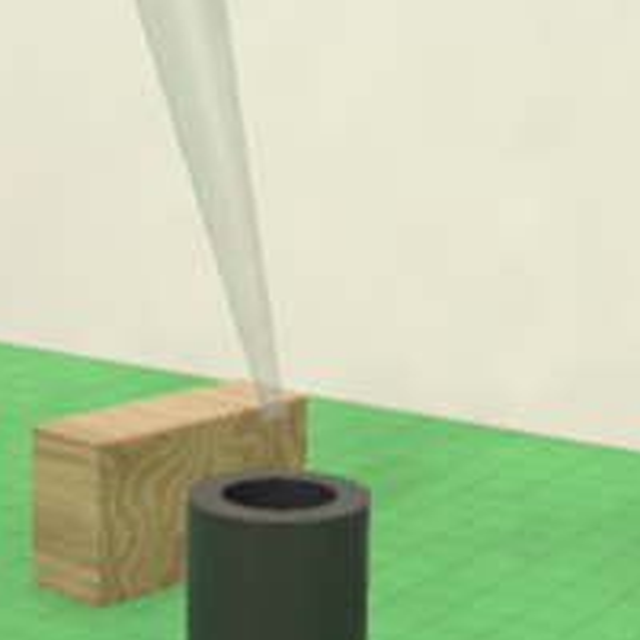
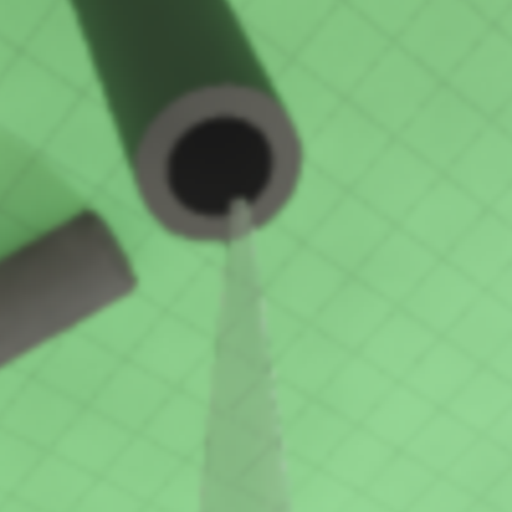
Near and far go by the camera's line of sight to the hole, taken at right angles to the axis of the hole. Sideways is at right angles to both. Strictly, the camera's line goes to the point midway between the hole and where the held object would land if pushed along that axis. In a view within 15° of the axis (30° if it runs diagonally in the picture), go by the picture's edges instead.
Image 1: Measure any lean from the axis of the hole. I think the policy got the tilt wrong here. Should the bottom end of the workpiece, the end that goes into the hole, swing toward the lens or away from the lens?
away
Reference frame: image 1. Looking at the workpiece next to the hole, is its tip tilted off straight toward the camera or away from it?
Its tip is tilted off toward the camera.
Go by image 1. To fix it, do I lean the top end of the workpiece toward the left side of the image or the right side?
Right side
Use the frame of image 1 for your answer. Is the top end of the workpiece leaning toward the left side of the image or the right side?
Left side
